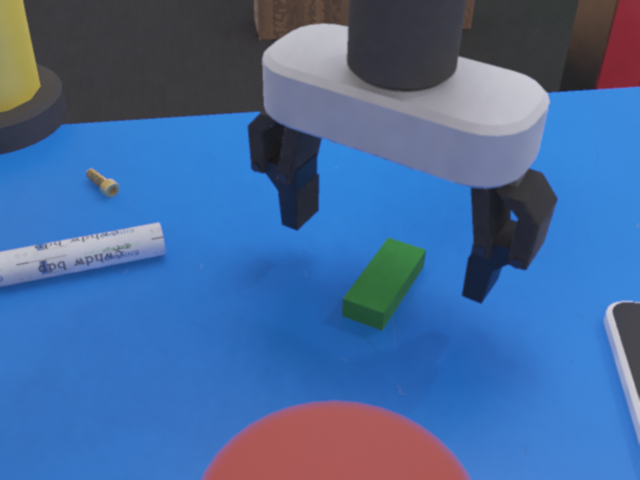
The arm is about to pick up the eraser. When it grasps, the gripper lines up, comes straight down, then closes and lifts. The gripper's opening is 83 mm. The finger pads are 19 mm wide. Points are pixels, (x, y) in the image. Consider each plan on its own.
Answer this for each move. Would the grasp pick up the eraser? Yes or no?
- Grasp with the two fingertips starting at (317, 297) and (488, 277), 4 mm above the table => Yes
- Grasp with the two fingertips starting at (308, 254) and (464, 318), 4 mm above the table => Yes
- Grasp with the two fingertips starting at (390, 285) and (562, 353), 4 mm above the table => No
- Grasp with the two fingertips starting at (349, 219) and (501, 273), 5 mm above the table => No
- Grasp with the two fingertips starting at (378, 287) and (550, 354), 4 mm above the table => No
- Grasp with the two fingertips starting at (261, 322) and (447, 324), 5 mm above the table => No
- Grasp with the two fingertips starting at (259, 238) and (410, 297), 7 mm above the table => Yes
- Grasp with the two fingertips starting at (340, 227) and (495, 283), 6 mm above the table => Yes
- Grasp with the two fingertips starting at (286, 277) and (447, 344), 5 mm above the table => Yes
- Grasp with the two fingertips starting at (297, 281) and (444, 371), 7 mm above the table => No
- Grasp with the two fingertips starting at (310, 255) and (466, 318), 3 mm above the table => Yes
